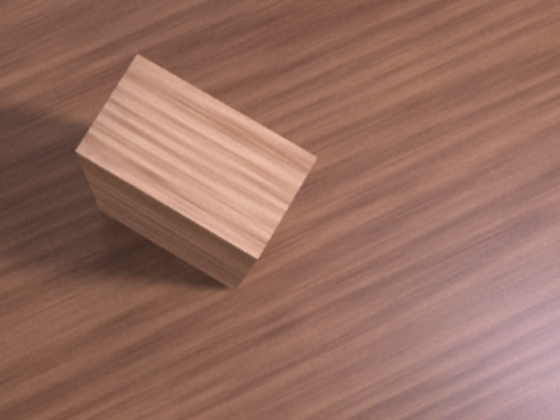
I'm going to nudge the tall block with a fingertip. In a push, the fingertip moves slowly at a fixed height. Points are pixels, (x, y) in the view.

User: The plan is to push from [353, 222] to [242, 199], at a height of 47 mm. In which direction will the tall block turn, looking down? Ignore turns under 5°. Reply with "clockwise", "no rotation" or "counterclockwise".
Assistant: no rotation
